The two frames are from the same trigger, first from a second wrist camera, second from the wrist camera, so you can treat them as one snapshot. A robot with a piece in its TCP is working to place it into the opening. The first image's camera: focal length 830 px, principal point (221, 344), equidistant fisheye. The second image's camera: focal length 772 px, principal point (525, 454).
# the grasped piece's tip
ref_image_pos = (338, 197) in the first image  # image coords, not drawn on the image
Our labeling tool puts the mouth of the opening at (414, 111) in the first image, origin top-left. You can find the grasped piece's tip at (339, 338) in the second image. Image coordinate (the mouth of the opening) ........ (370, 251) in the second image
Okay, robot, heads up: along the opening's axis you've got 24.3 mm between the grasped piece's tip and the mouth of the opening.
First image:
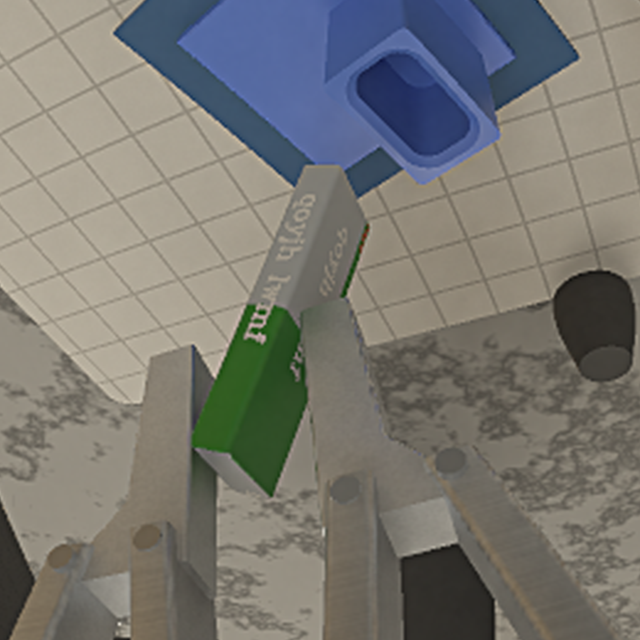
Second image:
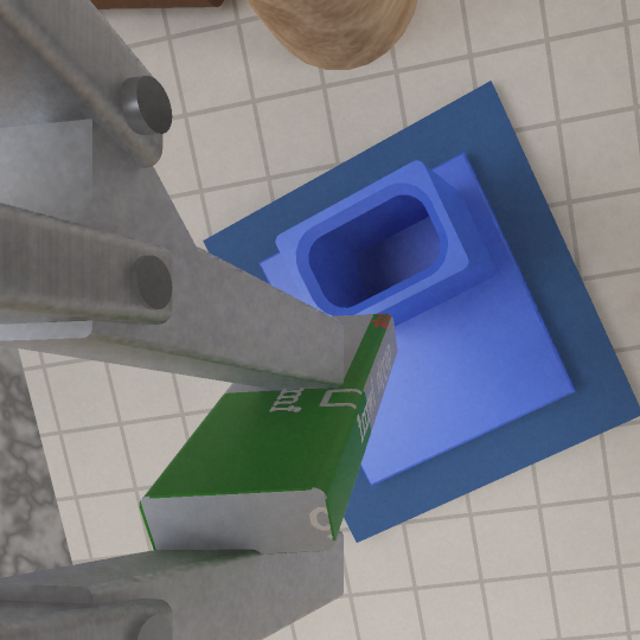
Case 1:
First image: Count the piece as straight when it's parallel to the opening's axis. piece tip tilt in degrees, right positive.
15.5
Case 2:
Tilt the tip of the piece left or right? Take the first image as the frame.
Left
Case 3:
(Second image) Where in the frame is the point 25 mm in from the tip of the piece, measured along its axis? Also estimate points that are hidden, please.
(309, 393)
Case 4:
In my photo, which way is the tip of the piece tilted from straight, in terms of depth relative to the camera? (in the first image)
Toward the camera
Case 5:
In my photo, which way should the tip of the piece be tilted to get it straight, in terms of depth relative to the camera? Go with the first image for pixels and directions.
Away from the camera
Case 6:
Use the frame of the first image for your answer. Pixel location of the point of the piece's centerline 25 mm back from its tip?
(299, 298)
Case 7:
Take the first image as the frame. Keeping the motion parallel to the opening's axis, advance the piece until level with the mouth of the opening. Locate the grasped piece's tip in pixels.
(341, 130)
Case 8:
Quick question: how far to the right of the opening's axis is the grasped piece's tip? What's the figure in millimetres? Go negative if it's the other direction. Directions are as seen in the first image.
-17
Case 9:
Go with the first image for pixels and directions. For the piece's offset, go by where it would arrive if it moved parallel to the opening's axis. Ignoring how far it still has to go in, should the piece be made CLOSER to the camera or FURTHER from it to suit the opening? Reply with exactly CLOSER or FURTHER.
CLOSER
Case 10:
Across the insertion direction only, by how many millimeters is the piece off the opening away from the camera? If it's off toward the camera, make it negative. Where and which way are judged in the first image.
+5 mm
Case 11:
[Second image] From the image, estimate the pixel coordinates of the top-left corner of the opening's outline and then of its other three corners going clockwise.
(296, 246), (412, 184), (446, 256), (330, 316)
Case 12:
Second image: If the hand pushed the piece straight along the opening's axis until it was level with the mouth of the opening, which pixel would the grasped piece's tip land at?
(379, 335)
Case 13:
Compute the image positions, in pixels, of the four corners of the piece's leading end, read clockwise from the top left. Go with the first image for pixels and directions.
(302, 163), (341, 163), (371, 230), (335, 228)
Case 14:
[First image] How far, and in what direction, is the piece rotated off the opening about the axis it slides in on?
23.9 degrees clockwise
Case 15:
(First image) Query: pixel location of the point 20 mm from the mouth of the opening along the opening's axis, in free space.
(418, 164)
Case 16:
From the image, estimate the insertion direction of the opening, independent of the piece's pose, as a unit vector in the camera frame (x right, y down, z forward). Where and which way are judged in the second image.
[0.12, -0.17, 0.98]
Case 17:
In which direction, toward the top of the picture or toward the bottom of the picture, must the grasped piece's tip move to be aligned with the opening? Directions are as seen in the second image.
Up
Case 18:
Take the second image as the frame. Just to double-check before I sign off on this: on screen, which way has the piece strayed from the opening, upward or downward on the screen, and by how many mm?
Downward, 17 mm
